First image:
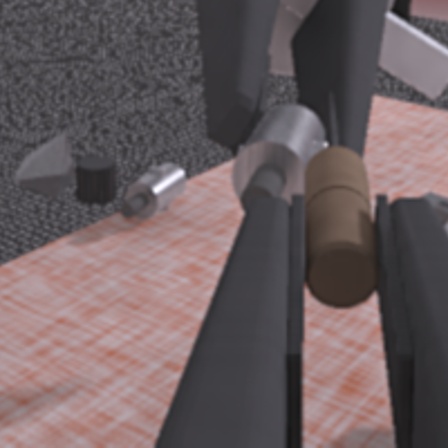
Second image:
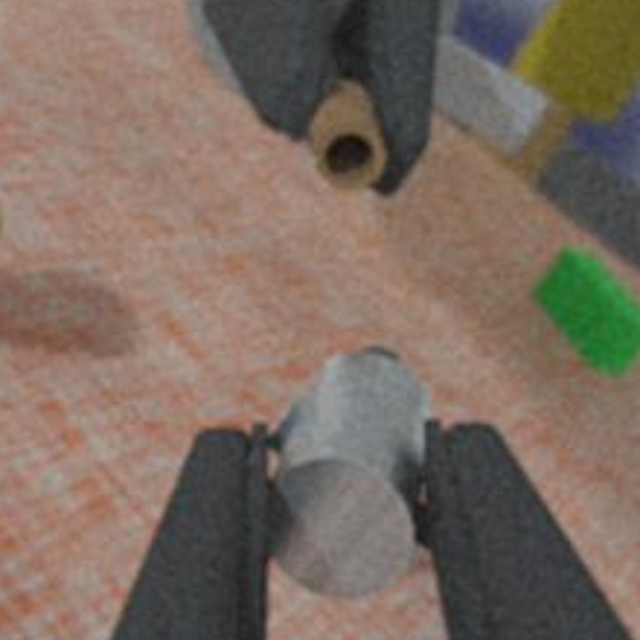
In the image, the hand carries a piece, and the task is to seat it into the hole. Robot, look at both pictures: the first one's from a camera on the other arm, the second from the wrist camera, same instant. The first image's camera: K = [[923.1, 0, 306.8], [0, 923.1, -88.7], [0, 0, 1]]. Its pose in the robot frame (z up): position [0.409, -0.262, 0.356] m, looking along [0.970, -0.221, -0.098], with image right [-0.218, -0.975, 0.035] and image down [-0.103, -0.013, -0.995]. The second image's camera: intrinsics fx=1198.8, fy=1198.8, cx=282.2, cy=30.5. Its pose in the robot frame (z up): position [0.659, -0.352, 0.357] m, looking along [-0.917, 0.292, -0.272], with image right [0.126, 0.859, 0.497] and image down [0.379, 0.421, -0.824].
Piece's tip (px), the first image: (257, 202)
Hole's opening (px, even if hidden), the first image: (335, 175)
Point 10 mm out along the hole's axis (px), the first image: (333, 143)
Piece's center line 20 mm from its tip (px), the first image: (280, 158)
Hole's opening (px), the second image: (350, 157)
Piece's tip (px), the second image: (377, 369)
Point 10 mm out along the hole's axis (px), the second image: (354, 182)
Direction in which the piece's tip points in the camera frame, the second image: [0.20, -0.19, 0.96]
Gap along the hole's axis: 19.0 mm
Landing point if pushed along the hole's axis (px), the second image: (366, 300)
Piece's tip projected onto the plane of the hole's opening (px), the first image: (250, 271)

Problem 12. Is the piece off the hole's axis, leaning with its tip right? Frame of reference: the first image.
No

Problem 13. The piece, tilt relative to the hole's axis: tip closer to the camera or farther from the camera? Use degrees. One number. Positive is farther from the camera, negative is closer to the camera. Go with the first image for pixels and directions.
-5.7

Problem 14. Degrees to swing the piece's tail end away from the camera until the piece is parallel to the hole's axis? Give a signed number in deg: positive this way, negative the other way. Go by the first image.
-5.7

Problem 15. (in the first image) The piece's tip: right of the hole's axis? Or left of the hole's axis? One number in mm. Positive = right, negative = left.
-11.6

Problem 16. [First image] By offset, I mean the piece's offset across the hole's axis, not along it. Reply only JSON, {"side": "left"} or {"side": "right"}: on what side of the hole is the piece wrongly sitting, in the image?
{"side": "left"}

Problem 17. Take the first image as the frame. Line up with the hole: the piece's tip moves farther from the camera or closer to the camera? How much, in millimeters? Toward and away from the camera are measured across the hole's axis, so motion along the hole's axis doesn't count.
15.2 mm closer

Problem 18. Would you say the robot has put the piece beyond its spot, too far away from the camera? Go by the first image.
Yes

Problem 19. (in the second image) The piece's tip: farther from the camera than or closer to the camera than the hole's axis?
Farther

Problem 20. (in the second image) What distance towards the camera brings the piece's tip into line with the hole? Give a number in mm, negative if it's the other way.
19.1
